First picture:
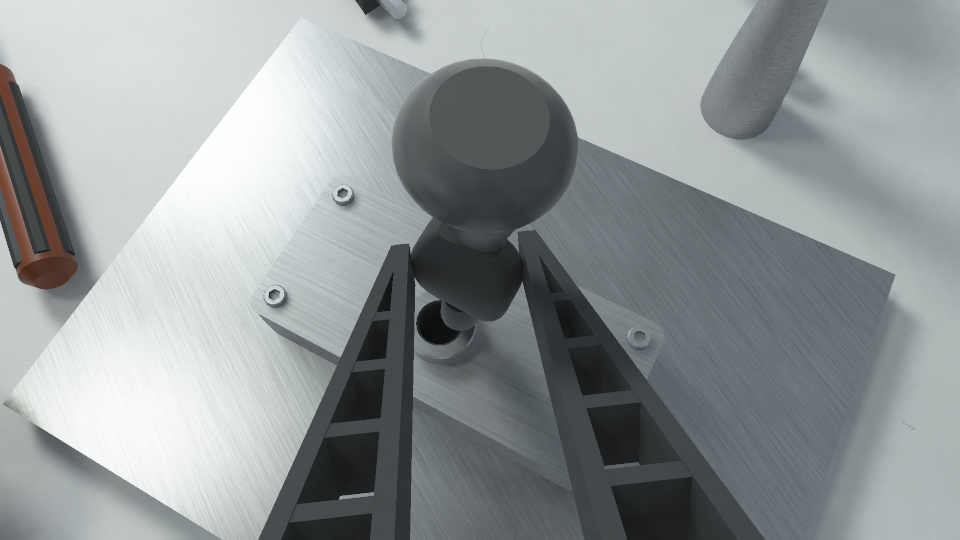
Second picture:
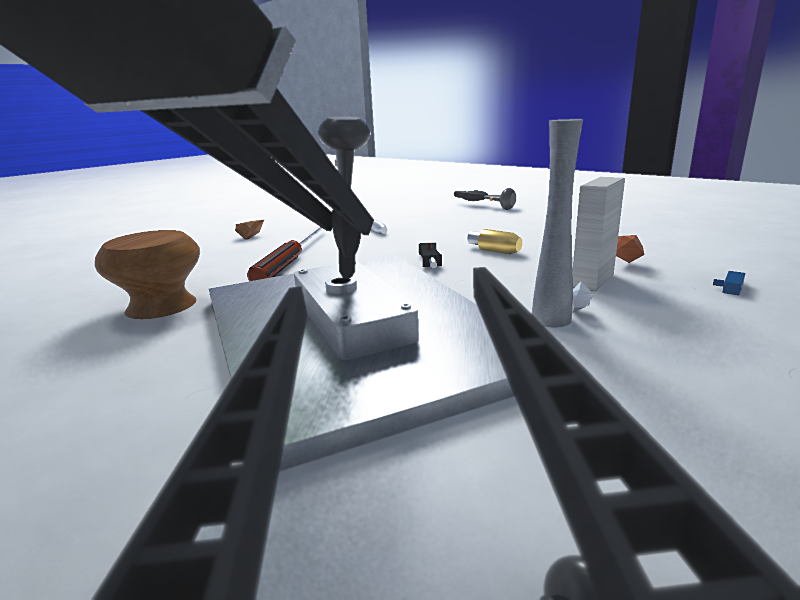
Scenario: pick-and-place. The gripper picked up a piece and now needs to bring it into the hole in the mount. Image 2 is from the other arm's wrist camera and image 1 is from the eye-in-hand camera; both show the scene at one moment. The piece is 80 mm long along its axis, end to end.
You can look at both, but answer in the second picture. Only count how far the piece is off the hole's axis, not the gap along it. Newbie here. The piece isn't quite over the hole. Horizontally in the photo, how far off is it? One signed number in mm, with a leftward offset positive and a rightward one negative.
-3.7 mm
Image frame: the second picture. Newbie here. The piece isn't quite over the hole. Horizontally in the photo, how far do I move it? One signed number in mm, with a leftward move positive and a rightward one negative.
+3.7 mm
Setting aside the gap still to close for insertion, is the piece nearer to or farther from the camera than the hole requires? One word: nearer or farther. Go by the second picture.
nearer
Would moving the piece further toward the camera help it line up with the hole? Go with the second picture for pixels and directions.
No
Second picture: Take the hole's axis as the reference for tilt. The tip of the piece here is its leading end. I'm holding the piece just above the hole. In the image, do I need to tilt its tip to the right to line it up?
Yes
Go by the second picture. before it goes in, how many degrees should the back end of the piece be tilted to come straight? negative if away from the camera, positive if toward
-4°
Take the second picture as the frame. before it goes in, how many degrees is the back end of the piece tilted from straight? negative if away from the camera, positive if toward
+4°
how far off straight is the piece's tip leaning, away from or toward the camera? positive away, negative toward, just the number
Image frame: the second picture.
+4°
